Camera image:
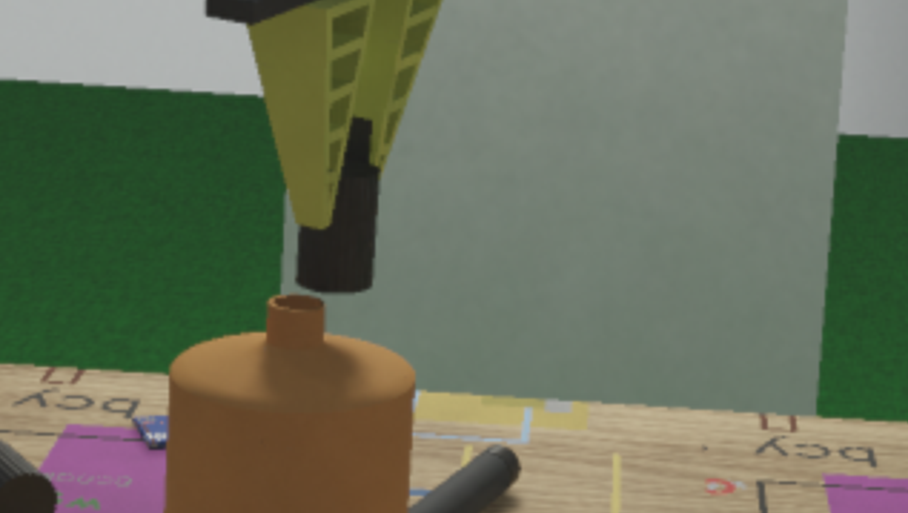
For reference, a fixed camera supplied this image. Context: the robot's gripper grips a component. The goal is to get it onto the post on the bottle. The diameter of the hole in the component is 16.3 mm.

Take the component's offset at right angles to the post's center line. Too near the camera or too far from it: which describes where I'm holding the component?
Too far from it.

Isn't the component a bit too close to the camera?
No

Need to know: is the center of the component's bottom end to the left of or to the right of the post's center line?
right

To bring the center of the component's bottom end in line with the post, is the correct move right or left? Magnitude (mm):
left, 9 mm

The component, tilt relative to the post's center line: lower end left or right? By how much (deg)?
left, 1°

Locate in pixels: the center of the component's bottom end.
[334, 282]

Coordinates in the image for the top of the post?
[296, 302]

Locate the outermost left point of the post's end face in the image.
[267, 301]

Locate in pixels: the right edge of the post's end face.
[325, 303]

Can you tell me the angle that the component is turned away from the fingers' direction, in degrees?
2°

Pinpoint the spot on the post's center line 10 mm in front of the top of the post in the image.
[298, 265]

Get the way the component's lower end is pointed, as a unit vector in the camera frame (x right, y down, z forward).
[-0.08, 0.99, 0.15]

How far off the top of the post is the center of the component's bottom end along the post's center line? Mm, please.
1 mm

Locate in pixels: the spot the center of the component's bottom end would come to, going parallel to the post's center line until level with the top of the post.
[333, 287]

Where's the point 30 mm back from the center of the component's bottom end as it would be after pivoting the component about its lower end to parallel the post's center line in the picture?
[339, 172]
